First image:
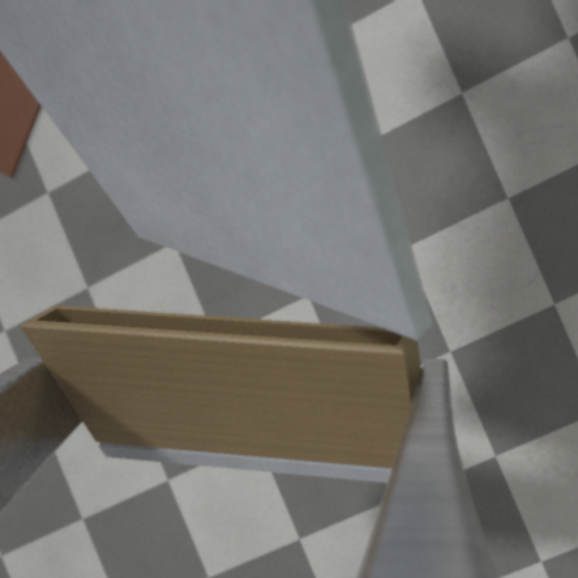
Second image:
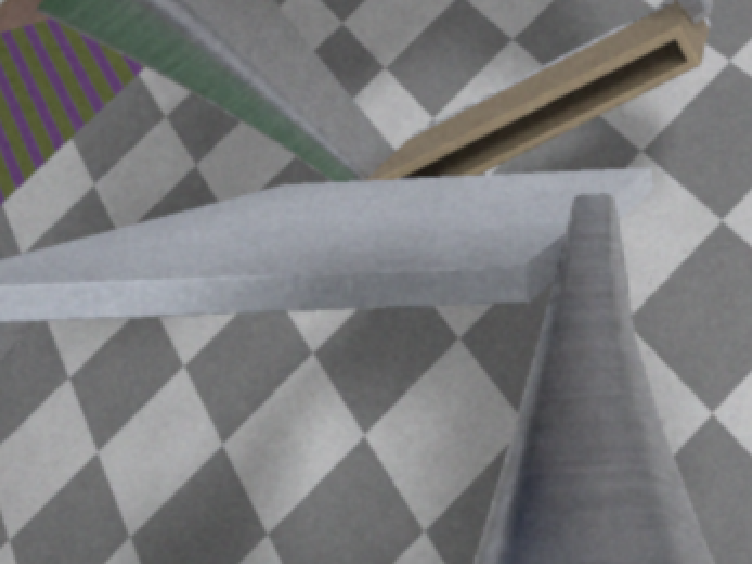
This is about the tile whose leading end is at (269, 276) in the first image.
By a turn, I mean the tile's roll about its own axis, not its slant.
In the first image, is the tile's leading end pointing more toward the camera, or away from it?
Away
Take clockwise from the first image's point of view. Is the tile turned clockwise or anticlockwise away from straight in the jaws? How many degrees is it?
Anticlockwise, 1°
